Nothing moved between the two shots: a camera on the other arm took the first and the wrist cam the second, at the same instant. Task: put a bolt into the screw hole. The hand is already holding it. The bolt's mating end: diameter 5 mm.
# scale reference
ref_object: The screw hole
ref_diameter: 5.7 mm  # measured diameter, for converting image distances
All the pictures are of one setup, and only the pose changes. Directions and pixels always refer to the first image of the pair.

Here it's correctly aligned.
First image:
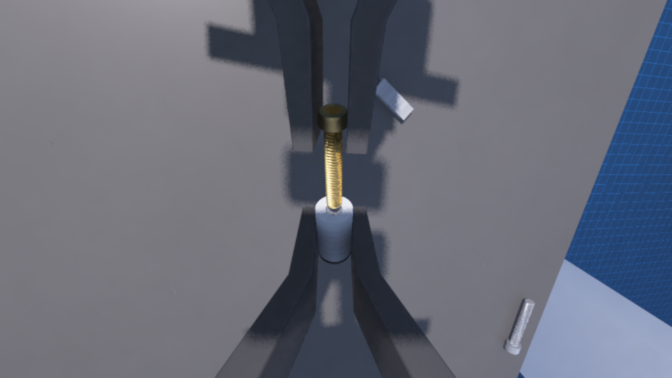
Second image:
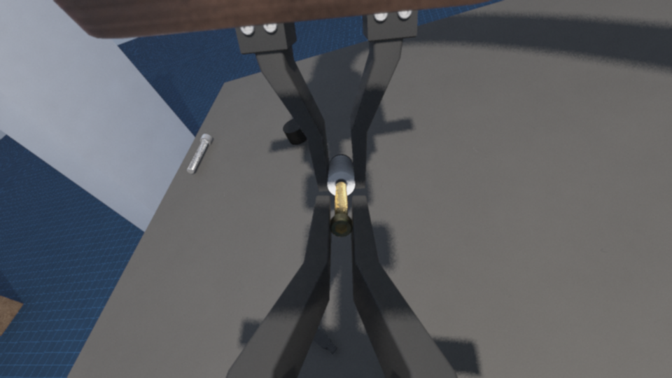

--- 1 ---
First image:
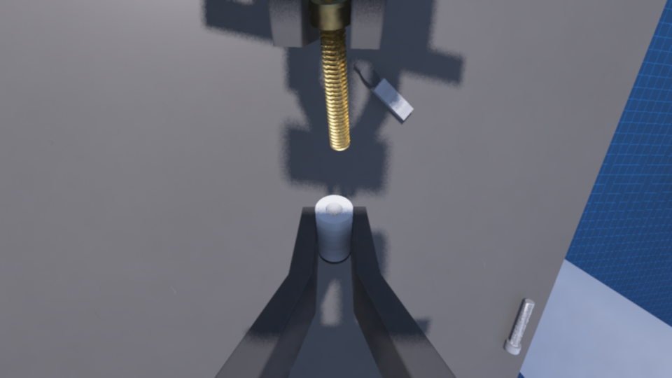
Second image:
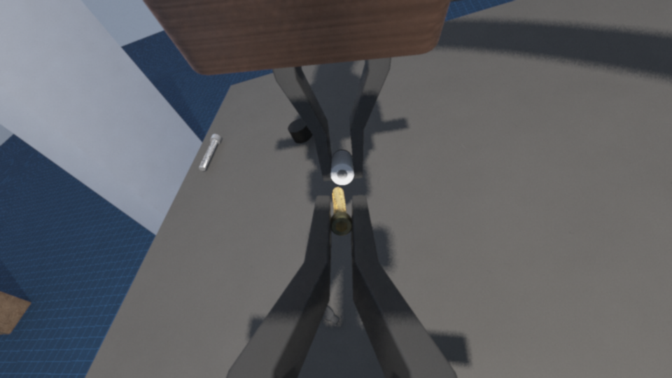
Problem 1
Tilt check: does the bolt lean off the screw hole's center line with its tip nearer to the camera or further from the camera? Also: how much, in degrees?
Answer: 5 degrees further
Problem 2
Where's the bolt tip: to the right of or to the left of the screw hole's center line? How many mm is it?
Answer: 1.7 mm right
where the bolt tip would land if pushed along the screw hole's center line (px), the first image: x=339, y=218
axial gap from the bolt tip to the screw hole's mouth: 28.6 mm

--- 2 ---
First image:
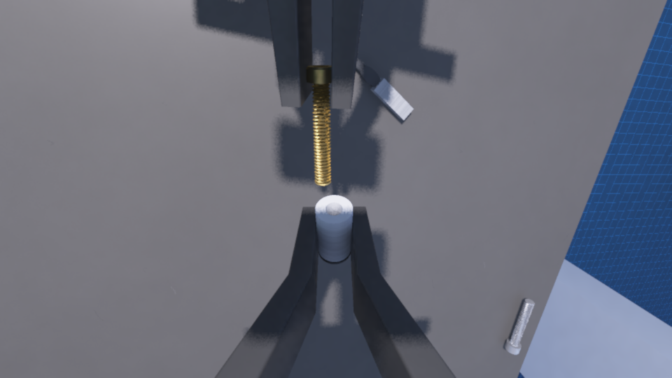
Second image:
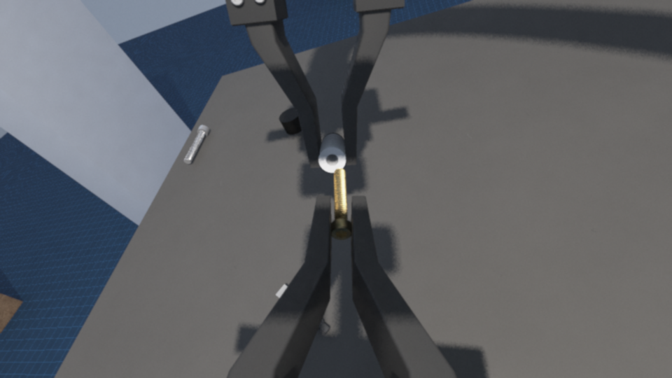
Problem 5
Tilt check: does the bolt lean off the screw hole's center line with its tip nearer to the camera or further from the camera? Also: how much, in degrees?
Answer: 18 degrees nearer
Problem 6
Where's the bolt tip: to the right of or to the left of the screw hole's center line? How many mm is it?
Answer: 3.3 mm left
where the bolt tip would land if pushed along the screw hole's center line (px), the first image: x=323, y=204
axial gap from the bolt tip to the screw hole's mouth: 9.9 mm

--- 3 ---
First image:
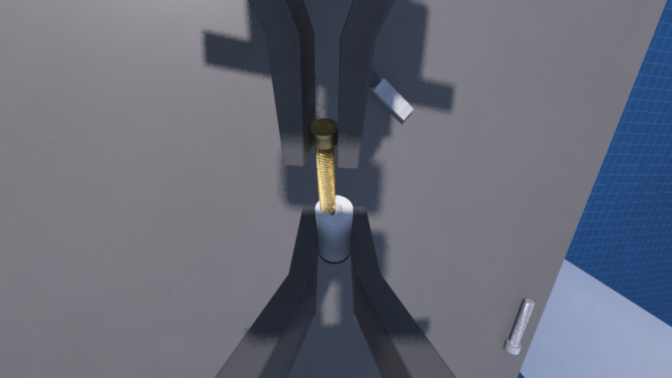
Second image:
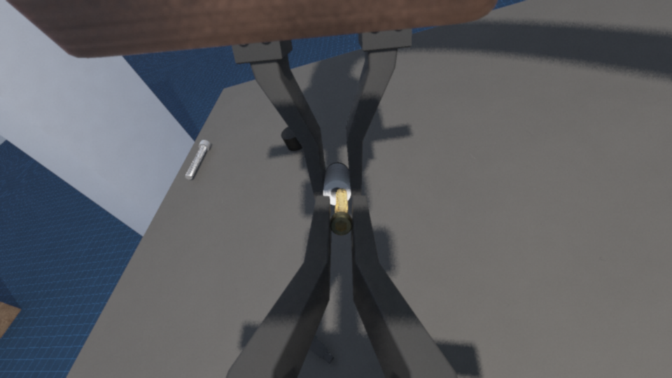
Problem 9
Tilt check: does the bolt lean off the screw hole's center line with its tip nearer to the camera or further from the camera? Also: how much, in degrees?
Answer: 6 degrees further
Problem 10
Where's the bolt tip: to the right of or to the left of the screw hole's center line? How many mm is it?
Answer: 2.1 mm left
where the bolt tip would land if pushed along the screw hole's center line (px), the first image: x=327, y=208
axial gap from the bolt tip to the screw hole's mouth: 0.4 mm
